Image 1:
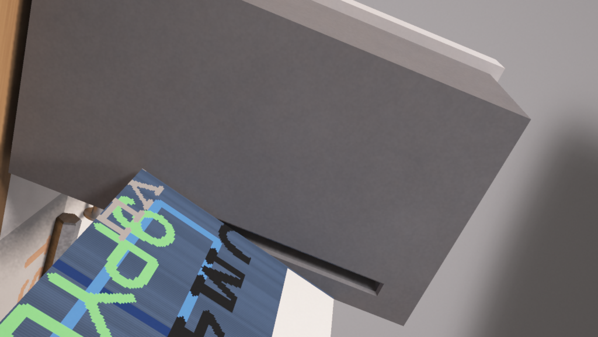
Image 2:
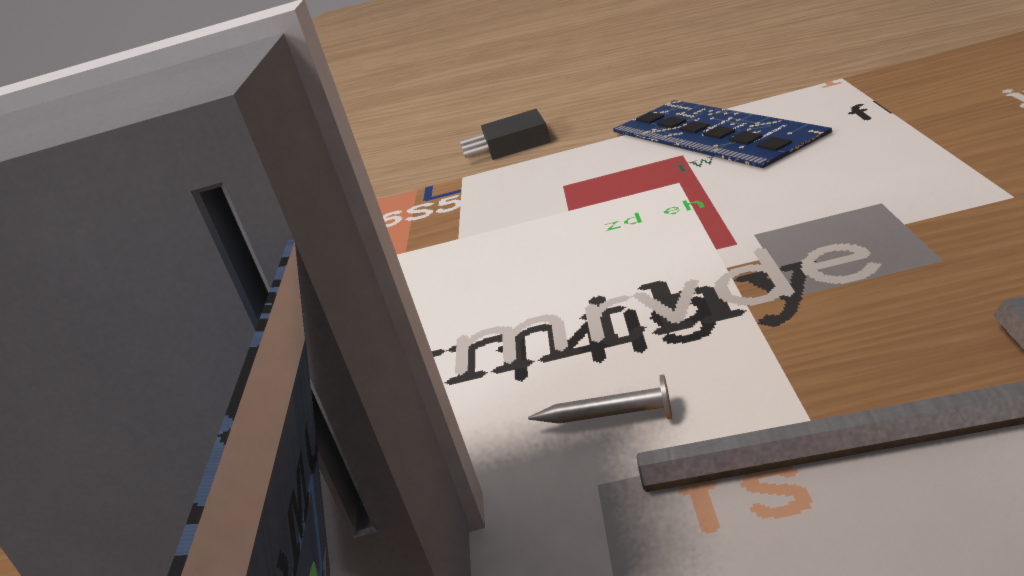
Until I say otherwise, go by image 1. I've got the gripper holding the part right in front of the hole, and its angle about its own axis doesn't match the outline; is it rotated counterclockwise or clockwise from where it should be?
It's rotated 15° clockwise from where it should be.
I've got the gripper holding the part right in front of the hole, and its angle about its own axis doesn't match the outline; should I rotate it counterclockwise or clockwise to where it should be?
Rotate it 15° counterclockwise.
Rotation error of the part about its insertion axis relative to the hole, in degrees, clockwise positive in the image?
+15
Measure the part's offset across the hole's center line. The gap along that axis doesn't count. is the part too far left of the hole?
yes
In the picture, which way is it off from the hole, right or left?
left
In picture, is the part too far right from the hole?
No
